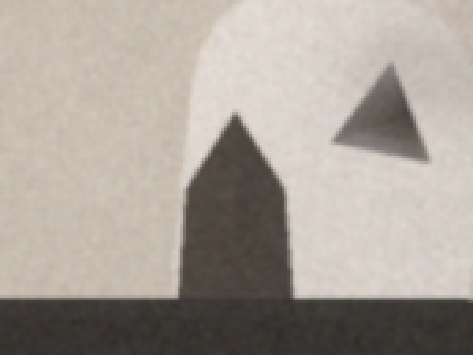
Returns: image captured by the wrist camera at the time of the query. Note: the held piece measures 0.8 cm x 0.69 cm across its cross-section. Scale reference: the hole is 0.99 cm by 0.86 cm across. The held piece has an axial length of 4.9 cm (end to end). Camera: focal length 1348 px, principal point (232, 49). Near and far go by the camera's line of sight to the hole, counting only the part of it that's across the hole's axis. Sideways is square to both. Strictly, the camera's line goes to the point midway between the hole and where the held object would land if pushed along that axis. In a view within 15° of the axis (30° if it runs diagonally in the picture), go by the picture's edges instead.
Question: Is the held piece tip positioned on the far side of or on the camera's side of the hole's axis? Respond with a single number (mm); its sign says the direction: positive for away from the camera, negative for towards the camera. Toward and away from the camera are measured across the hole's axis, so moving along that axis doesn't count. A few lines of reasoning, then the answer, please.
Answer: Tip at (235, 163), hole at (384, 122)
Gap along the axis ≈ 19.2 mm
Pushed straight in, it lands at (330, 128)
Its miss has a component of 52.5 px away from the camera
Scale that way ≈ 10.2 px/mm
Offset = 52.5 / 10.2 = 5.1 mm
Answer: 5.1

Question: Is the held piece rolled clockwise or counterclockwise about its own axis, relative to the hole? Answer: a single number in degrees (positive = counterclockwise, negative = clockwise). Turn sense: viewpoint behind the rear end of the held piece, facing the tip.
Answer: 3

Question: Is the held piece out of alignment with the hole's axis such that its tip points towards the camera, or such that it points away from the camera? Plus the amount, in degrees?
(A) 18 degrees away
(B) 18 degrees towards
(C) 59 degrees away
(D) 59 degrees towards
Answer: A

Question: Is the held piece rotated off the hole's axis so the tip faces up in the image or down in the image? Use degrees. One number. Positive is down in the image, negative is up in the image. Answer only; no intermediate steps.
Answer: -27
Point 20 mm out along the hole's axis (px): (291, 158)
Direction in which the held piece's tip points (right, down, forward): [0.00, -0.40, 0.92]
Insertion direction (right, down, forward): [0.45, -0.09, 0.89]
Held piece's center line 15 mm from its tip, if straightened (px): (137, 198)
